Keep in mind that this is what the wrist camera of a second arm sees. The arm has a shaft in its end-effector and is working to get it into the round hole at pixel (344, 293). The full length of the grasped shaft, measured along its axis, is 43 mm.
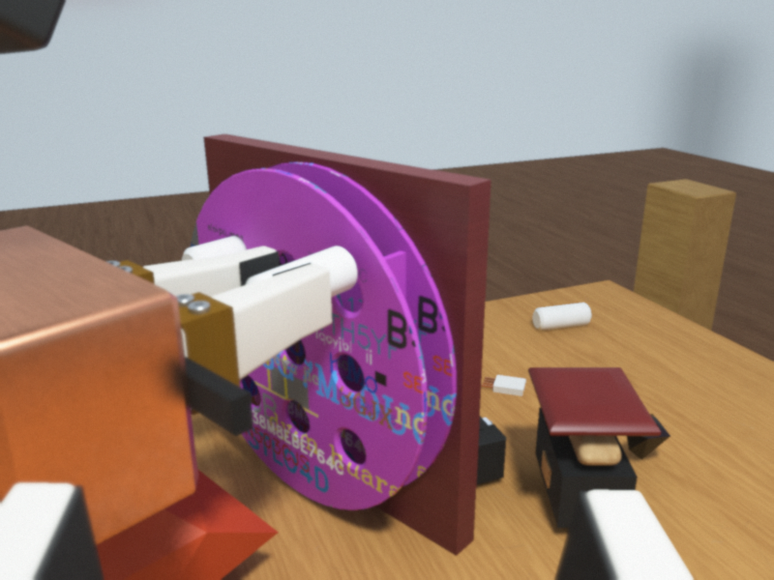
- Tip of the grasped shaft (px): [344, 266]
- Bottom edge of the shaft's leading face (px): [351, 282]
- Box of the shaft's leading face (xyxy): [332, 250, 356, 283]
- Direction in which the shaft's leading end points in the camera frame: [0.68, -0.31, 0.67]
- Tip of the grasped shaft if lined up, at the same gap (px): [336, 296]
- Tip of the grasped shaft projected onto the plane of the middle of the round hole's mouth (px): [352, 263]
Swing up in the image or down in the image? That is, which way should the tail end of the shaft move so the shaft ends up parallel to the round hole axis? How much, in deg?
Up, 1.9°
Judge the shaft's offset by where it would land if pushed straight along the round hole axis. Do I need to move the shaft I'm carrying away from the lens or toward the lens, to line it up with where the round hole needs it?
I need to move it away from the lens.
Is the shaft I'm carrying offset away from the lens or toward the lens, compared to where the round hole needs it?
It's offset toward the lens.
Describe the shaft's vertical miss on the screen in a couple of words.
Too far up
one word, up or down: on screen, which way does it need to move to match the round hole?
down
